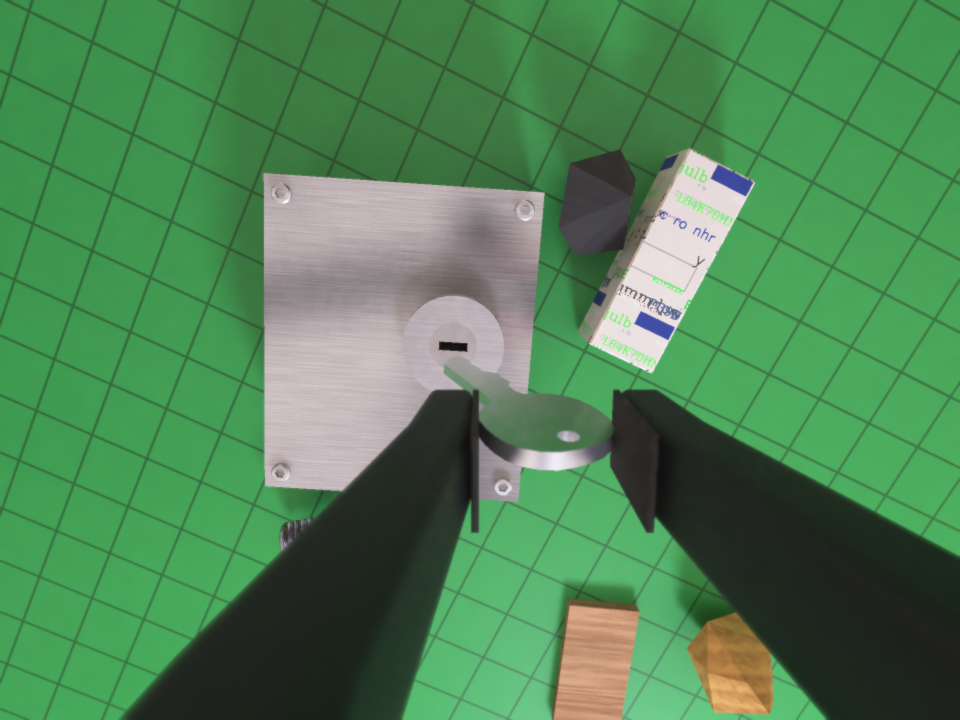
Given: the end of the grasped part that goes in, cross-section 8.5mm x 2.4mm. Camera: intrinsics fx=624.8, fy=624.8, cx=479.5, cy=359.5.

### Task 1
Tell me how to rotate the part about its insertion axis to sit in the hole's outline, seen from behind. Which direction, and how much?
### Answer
Clockwise, 3.8 degrees
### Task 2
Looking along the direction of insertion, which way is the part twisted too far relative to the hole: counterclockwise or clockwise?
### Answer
counterclockwise
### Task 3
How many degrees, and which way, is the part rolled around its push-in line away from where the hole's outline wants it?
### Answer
3.8° counterclockwise.
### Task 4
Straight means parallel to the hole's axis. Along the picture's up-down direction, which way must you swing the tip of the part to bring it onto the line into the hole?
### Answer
Downward
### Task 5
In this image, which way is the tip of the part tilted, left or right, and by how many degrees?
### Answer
Left, 28.6 degrees
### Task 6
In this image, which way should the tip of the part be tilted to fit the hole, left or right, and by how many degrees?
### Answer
Right, 28.6 degrees
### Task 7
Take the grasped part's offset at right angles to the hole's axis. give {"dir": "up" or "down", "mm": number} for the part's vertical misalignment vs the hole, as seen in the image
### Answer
{"dir": "up", "mm": 4.6}
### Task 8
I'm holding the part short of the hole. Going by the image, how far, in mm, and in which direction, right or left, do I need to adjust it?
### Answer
2.2 mm, left
